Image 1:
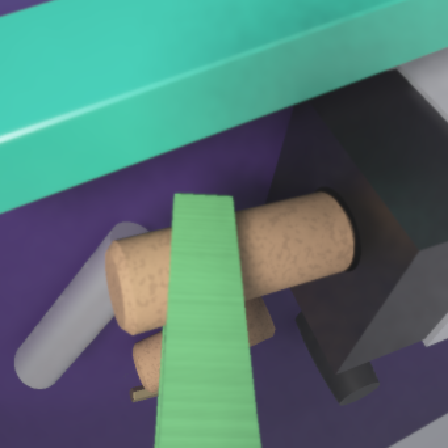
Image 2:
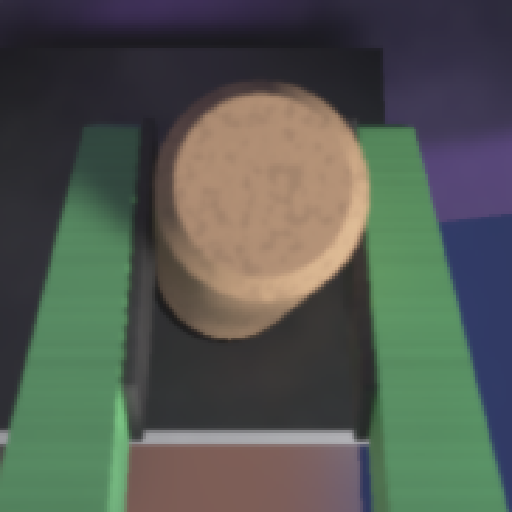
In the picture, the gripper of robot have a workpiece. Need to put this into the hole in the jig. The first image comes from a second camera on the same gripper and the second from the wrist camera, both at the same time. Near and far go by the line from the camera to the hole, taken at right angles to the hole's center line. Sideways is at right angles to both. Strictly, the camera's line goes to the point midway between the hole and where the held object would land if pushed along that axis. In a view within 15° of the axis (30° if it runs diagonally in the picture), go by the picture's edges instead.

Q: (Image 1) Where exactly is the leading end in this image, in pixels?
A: (333, 229)
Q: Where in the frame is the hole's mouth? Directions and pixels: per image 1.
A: (334, 228)
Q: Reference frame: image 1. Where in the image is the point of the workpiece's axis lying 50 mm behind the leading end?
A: (165, 275)
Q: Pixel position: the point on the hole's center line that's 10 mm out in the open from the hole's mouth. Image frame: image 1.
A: (303, 237)
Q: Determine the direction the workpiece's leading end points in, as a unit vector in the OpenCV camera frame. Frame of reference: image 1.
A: [0.92, -0.13, 0.37]
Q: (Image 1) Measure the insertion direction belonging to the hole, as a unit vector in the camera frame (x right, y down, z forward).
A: [0.93, -0.18, 0.32]
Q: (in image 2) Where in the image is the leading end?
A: (229, 259)
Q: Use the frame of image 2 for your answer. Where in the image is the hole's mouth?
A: (225, 255)
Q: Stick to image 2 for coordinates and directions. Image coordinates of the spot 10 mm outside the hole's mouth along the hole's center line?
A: (223, 246)
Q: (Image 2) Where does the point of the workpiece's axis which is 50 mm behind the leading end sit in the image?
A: (254, 203)
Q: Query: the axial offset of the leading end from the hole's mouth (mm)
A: 1 mm
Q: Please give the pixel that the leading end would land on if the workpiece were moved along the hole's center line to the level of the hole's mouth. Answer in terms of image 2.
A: (229, 260)
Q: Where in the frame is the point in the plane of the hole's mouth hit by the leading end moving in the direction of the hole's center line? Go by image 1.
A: (336, 228)
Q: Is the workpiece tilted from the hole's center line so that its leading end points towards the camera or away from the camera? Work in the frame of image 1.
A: Away
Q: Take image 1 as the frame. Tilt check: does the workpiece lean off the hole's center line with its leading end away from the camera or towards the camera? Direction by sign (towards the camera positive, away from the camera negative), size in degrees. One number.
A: -4
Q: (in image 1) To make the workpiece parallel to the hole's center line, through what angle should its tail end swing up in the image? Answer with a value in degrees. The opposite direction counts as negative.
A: -1
